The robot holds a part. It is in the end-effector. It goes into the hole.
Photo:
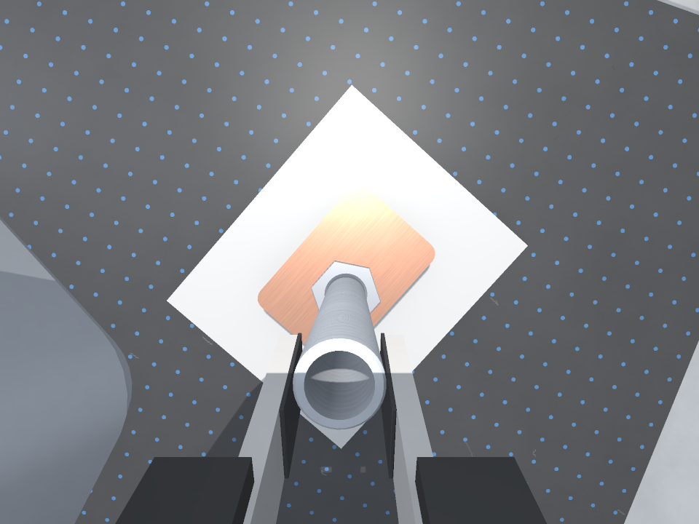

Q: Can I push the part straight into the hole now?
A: Yes. It's lined up and straight, so push it straight in.

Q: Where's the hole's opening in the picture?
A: [345, 294]

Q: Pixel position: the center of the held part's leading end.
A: [345, 297]

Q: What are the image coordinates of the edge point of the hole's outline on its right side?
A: [365, 294]

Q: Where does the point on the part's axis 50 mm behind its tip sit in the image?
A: [344, 316]

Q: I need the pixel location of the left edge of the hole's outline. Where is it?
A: [326, 294]

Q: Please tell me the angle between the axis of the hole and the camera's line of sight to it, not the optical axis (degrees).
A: 9°

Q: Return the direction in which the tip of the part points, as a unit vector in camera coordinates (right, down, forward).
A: [0.00, -0.08, 1.00]

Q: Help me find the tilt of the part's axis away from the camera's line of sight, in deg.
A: 9°

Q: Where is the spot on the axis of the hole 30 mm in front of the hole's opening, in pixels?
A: [345, 304]

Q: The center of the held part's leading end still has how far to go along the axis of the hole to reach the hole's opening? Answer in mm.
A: Can't tell exactly when looking along the axis: about 0 to 15 mm. A look from the side would settle it.

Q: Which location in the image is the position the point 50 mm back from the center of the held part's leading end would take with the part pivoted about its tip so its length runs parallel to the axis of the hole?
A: [344, 316]

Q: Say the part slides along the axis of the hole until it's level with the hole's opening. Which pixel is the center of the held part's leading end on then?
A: [345, 294]
